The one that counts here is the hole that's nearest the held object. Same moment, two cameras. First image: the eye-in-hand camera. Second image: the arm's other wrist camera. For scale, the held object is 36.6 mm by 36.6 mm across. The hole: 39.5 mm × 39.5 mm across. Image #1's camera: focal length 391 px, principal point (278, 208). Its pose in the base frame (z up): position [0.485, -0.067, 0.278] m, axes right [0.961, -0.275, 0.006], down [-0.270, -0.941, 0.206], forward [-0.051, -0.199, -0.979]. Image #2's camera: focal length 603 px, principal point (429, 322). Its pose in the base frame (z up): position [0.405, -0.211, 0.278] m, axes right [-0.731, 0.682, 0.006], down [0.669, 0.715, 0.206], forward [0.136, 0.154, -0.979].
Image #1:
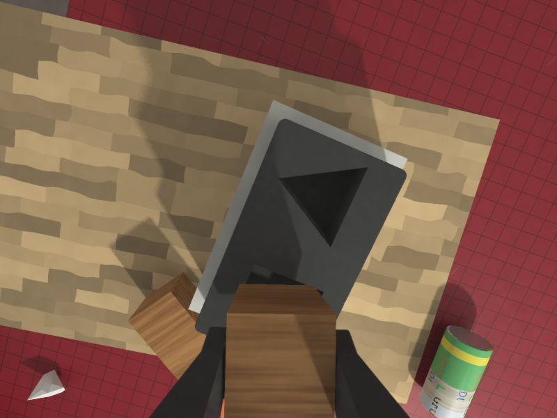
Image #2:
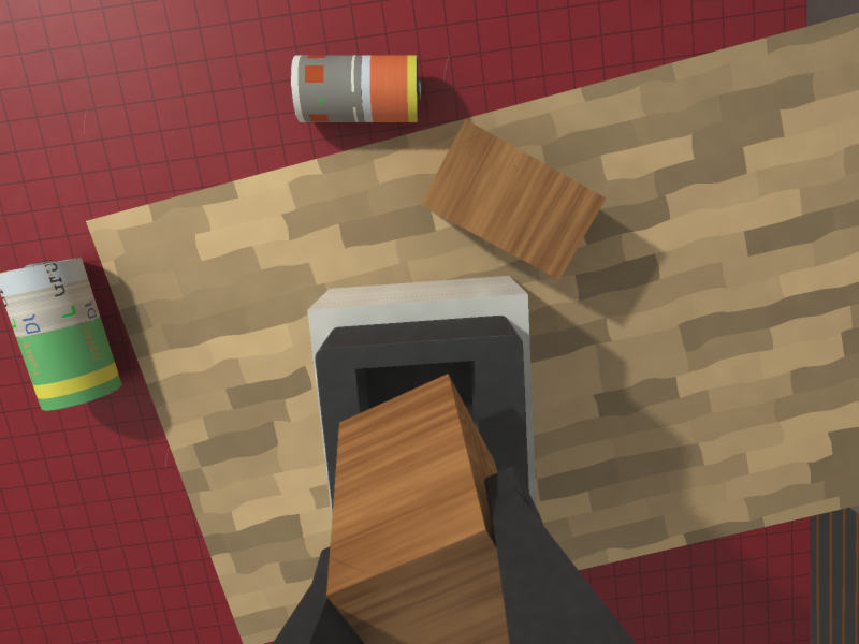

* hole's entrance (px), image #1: (274, 310)
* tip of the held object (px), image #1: (275, 321)
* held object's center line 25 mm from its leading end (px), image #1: (277, 336)
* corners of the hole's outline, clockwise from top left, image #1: (254, 264), (323, 291), (294, 354), (226, 328)
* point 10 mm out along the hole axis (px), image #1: (274, 319)
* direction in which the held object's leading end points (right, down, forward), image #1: [-0.03, 0.04, 1.00]
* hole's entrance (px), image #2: (419, 421)
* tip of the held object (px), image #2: (419, 442)
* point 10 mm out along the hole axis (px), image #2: (418, 432)
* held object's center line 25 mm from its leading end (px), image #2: (425, 496)
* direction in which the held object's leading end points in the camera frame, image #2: [-0.09, -0.42, 0.90]
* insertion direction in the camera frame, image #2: [-0.01, -0.21, 0.98]
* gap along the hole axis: 14.6 mm
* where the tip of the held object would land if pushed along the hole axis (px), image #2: (419, 424)
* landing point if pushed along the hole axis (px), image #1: (275, 308)
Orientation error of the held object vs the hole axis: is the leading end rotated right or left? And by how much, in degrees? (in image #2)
5 deg left
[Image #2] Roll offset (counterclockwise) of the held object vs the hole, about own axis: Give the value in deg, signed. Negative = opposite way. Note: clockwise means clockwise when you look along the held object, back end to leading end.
21
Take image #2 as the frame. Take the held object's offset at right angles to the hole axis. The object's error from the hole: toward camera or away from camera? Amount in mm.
Away from camera, 1.3 mm.
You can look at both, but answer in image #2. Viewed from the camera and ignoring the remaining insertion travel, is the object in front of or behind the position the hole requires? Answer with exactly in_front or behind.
behind
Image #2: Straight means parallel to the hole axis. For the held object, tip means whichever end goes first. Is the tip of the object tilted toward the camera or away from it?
toward
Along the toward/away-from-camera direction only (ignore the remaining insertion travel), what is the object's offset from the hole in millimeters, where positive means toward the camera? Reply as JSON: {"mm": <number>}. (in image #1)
{"mm": 1.2}
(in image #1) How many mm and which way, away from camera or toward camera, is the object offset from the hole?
1.2 mm toward the camera.
